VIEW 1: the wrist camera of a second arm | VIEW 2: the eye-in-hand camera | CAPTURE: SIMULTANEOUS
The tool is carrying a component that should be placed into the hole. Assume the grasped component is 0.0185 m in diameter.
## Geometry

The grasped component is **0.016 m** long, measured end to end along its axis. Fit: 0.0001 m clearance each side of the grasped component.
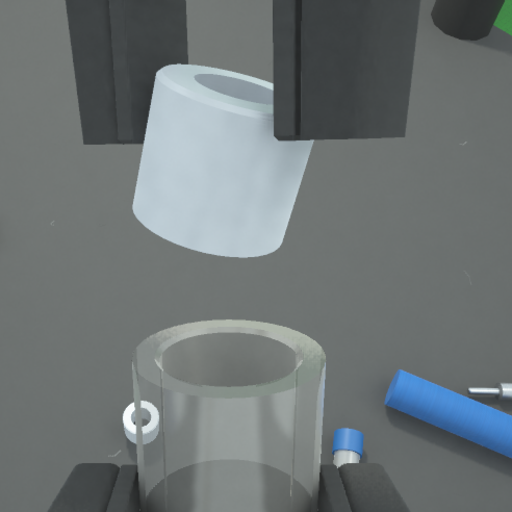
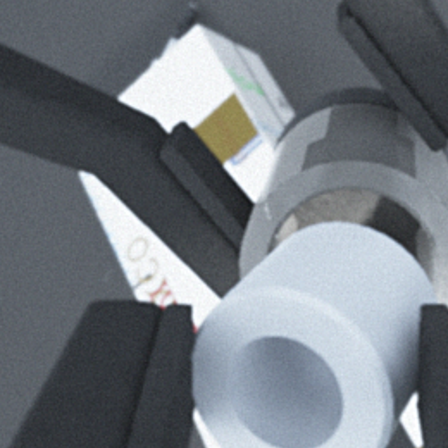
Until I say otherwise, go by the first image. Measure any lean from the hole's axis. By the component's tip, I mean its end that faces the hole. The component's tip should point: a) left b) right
b
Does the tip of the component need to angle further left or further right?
Further right
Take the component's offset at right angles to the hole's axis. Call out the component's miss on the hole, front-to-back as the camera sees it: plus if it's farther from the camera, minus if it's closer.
-2.8 mm
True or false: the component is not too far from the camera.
True
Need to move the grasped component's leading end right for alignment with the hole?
yes
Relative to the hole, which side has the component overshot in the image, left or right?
Left
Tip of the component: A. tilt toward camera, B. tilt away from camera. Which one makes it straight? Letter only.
A
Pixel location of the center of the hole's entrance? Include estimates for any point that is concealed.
x=228, y=353
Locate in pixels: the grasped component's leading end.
x=208, y=220
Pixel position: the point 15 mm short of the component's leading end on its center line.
x=239, y=95
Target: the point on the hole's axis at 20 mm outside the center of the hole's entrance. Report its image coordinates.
x=228, y=205
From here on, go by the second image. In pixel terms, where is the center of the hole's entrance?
x=352, y=269
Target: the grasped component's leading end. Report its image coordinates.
x=348, y=313
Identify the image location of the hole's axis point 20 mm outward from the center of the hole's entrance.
x=345, y=355
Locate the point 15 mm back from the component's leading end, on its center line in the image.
x=287, y=389
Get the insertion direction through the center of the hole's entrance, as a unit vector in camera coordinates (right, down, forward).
[0.04, -0.23, 0.97]
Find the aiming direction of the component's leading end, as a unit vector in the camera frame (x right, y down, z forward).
[0.34, -0.22, 0.92]
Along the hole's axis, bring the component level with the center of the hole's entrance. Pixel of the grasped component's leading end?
x=354, y=238
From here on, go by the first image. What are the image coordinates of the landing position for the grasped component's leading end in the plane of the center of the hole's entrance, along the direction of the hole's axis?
x=210, y=362
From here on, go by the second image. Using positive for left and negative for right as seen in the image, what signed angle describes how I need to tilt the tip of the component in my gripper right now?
17.2°
